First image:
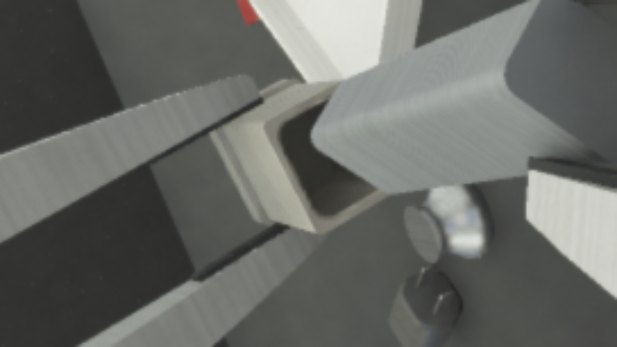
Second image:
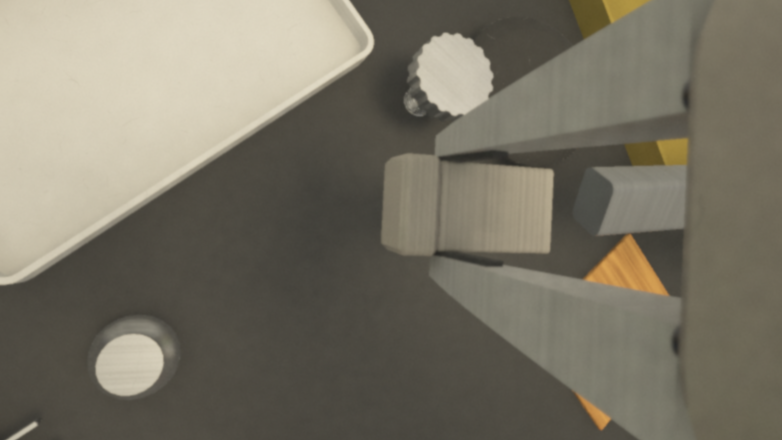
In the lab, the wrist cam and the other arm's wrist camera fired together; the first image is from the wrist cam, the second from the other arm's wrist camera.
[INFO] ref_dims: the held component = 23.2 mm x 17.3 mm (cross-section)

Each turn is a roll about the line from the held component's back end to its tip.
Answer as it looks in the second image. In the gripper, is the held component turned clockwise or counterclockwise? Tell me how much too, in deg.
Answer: 29.4° counterclockwise

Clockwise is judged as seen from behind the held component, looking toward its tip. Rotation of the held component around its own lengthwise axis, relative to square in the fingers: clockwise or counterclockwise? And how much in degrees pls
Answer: 29.4° clockwise

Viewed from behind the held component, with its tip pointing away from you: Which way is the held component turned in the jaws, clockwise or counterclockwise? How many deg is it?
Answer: 29.4° clockwise
